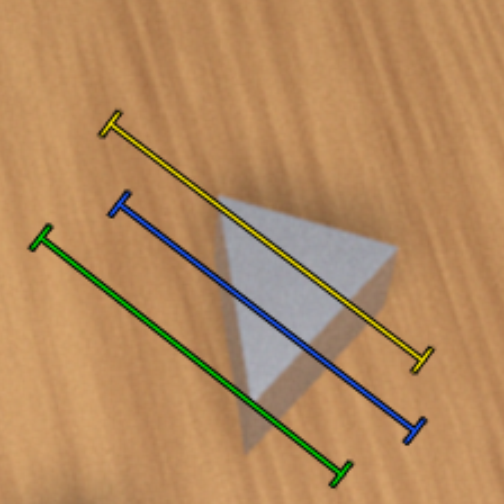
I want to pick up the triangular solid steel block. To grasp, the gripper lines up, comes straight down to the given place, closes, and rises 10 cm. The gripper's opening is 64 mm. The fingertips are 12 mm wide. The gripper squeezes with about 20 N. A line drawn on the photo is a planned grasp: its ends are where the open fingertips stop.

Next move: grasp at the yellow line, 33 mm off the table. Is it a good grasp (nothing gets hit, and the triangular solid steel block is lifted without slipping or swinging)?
No
